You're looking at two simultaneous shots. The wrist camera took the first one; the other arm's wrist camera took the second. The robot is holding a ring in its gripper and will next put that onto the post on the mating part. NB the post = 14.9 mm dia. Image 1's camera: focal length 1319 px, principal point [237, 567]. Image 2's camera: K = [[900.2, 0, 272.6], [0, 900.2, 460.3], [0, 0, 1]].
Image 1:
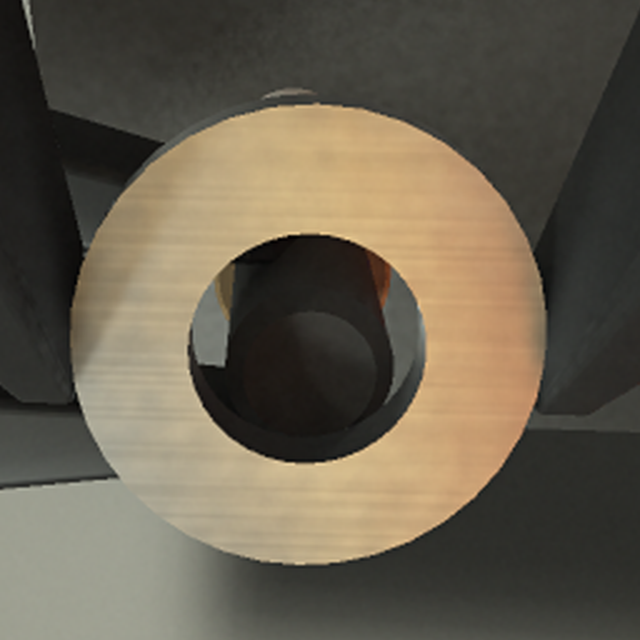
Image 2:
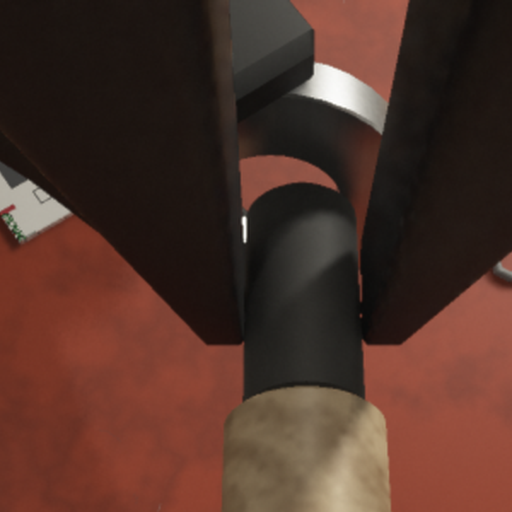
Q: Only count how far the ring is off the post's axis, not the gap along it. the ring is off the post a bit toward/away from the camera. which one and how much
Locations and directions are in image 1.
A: toward, 4.2 mm
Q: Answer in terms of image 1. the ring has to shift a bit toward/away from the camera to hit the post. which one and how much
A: away, 4.2 mm
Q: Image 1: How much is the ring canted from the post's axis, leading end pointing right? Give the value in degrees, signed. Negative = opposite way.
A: 0
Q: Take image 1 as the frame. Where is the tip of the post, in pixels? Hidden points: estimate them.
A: [309, 376]
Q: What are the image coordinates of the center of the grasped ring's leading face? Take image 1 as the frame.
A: [305, 330]
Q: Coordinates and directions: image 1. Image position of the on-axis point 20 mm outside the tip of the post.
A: [316, 466]
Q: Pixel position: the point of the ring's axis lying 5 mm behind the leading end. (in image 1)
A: [306, 349]
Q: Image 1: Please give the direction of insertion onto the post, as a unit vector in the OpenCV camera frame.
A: [0.02, -0.46, 0.89]
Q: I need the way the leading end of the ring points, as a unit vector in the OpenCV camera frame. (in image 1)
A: [0.02, -0.46, 0.89]
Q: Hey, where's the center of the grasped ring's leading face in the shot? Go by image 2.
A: [270, 208]
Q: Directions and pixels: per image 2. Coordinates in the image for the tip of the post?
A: [300, 212]
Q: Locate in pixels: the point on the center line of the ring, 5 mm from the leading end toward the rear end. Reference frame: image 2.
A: [270, 180]
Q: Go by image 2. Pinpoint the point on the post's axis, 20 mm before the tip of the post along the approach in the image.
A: [298, 104]
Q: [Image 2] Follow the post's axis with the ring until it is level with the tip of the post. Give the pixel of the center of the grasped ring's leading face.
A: [270, 209]
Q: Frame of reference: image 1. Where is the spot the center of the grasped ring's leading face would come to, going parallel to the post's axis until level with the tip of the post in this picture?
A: [305, 330]
